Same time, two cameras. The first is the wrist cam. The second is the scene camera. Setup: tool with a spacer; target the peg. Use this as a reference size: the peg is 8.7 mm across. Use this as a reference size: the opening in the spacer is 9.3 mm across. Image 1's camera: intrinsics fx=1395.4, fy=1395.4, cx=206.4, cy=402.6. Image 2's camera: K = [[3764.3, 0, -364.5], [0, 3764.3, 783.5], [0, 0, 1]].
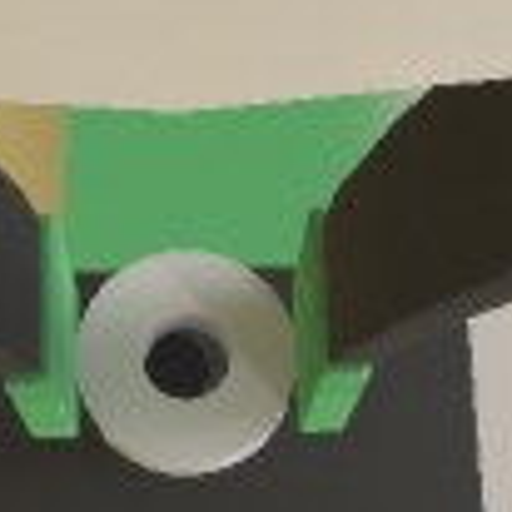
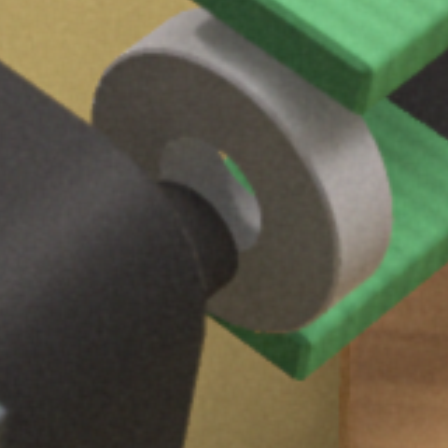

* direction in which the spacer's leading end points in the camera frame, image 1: [-0.01, 0.22, 0.97]
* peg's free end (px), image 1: (168,370)
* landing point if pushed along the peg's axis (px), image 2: (189,211)
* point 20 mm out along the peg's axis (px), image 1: (166,322)
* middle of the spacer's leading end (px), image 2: (209,194)
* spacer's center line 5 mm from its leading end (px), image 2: (257,158)
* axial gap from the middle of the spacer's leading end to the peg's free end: 2.2 mm
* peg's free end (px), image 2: (190,234)
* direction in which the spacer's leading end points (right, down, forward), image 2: [-0.72, 0.58, -0.38]
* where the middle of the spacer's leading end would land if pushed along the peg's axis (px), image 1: (186,374)
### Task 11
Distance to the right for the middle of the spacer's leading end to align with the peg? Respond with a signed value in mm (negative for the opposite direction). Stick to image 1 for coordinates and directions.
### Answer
-2.0
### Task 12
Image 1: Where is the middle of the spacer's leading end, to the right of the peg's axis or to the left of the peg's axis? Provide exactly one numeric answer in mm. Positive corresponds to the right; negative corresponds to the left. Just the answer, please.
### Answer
+2.0
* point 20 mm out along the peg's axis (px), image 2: (373,84)
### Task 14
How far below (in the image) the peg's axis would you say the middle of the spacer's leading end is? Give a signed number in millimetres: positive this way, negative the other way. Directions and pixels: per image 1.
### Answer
+0.4
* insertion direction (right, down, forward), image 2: [-0.71, 0.59, -0.37]
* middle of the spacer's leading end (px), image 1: (186,369)
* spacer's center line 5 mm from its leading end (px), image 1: (186,357)
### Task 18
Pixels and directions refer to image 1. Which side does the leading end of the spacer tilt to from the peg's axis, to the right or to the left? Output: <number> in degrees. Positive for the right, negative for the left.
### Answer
+1
